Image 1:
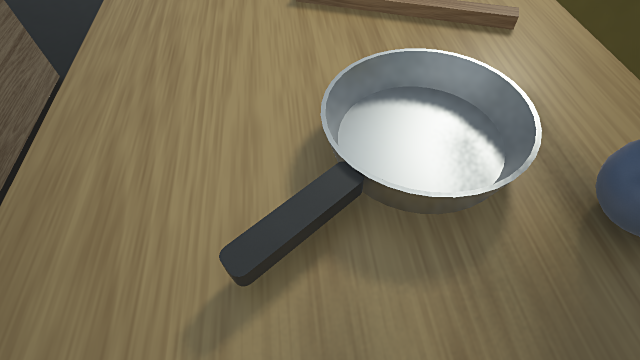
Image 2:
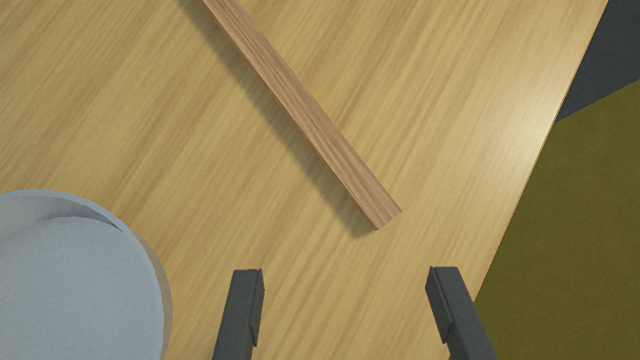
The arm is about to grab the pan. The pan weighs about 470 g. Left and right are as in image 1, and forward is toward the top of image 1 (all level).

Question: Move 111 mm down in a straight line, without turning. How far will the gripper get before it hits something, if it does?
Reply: About 91 mm
